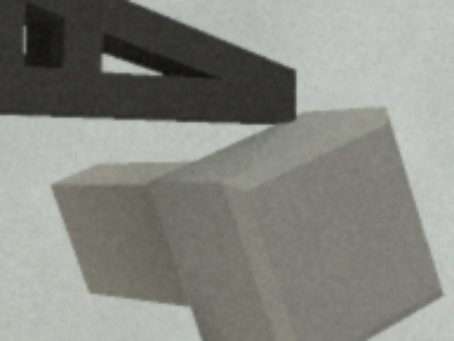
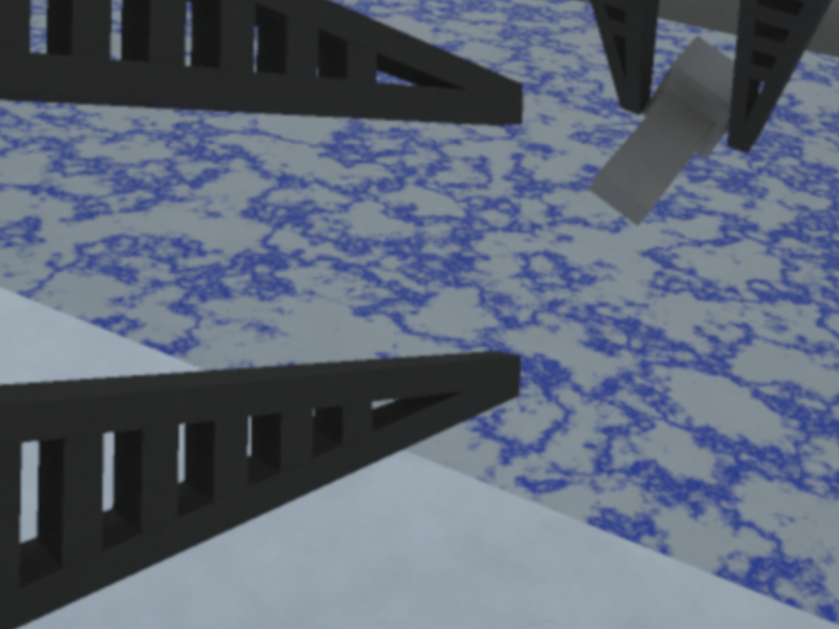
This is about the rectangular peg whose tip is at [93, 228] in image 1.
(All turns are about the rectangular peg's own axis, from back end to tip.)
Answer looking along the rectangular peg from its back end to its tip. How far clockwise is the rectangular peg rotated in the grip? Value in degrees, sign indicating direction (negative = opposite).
-22
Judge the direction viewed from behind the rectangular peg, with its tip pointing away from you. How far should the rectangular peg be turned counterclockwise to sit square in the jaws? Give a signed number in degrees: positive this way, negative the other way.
-22
